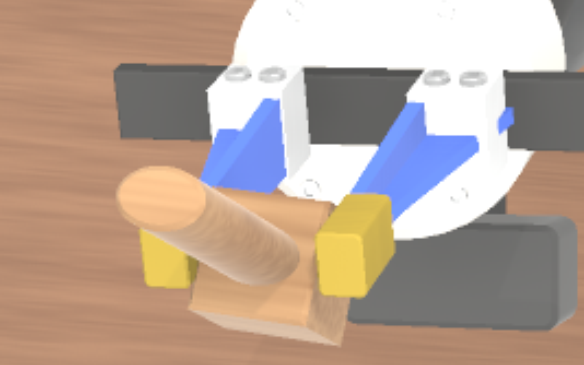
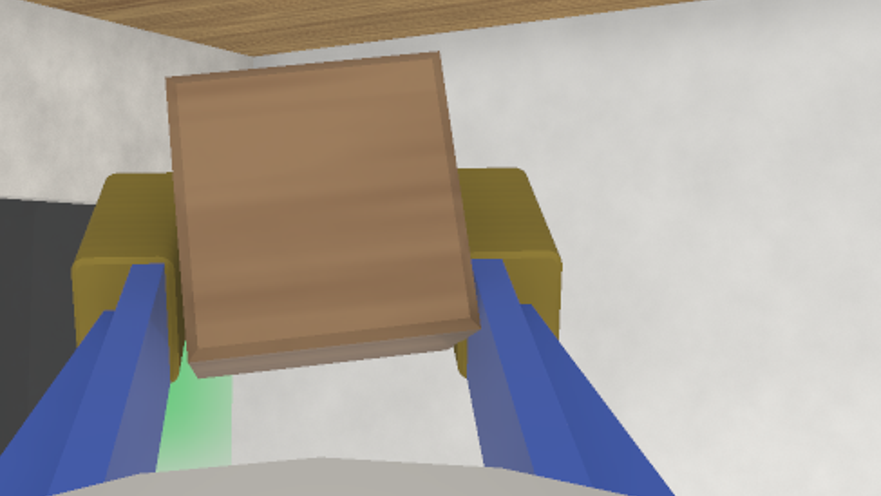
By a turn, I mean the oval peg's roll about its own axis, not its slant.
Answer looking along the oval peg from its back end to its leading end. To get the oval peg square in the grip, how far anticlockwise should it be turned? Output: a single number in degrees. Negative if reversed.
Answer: -6
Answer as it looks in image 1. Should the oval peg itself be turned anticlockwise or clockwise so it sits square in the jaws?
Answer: Anticlockwise
